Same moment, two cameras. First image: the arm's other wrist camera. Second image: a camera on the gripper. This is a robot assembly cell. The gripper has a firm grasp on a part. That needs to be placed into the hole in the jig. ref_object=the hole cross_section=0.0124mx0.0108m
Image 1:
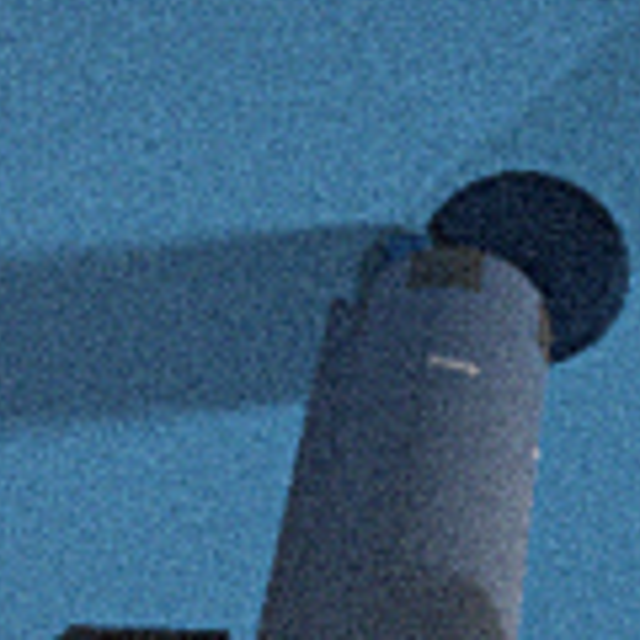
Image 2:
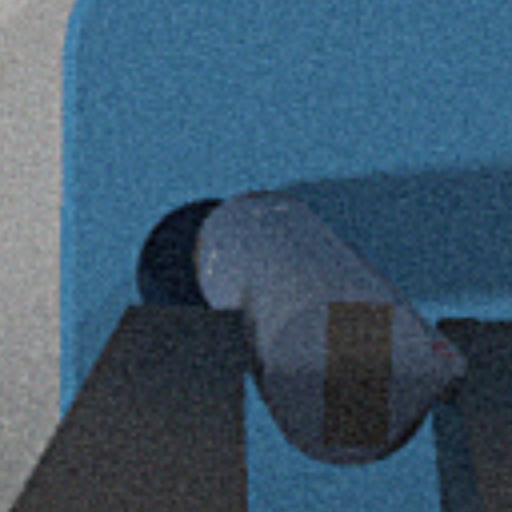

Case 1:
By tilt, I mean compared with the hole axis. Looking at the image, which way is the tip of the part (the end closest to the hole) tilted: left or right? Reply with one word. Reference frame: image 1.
right
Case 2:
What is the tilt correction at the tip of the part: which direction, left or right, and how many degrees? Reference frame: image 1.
Left, 6°
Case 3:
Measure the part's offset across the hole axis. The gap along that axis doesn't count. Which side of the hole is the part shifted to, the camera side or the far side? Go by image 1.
The far side, 2 mm.
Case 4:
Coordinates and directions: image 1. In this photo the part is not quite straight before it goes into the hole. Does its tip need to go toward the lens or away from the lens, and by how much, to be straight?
Away from the lens, 4°
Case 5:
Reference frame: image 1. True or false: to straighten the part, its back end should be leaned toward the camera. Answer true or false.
true
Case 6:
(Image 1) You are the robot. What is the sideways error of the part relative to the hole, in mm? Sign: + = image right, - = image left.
-3 mm
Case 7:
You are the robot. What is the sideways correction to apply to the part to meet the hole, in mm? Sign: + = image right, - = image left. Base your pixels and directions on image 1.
+3 mm
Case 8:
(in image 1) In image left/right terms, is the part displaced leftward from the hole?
Yes
